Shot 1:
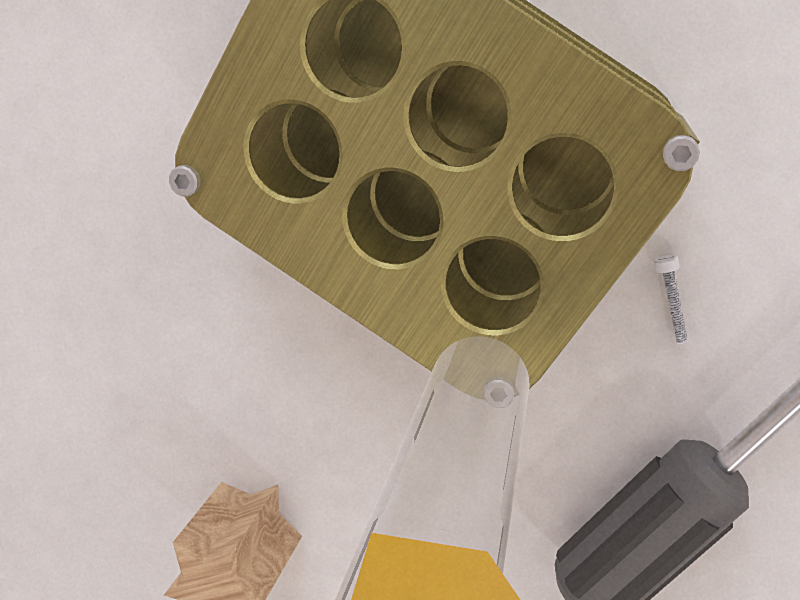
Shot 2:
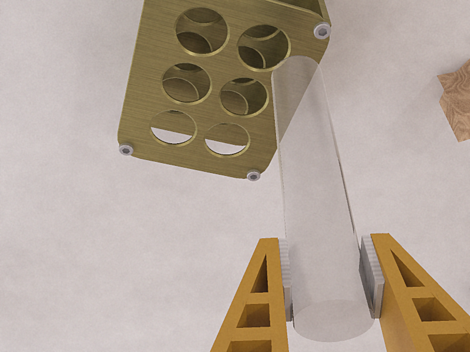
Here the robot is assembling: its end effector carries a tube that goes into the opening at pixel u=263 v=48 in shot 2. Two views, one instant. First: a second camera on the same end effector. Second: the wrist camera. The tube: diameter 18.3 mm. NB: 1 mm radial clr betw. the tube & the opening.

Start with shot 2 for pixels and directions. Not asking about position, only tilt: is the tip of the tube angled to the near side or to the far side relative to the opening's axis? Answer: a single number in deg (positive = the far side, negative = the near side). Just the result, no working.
1.4

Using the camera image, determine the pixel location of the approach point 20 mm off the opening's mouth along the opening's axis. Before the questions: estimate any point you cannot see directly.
x=266, y=77

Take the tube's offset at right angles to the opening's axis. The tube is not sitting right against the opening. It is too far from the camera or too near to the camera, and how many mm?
Too near to the camera, by 2.0 mm.

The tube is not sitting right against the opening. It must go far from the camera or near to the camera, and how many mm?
Far from the camera, by 2.0 mm.

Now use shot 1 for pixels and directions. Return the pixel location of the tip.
x=480, y=380

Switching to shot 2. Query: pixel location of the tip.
x=296, y=76

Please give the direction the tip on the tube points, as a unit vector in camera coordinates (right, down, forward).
[0.00, -0.69, 0.72]

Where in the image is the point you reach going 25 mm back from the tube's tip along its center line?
x=302, y=118

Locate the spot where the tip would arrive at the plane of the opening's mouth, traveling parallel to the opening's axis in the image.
x=289, y=39

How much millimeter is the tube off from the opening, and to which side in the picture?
10.8 mm to the right

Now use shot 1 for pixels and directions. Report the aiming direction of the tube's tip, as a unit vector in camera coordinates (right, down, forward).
[0.19, -0.29, 0.94]

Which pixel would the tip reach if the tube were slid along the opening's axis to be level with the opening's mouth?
x=496, y=335

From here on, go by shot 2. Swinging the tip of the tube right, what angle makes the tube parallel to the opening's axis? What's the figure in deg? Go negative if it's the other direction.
-1.0

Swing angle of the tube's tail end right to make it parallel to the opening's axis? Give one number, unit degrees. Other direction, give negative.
1.0

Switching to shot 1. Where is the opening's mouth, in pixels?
x=492, y=286

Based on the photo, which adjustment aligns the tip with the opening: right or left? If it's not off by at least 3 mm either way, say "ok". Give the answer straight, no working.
Left

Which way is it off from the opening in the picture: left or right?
Right
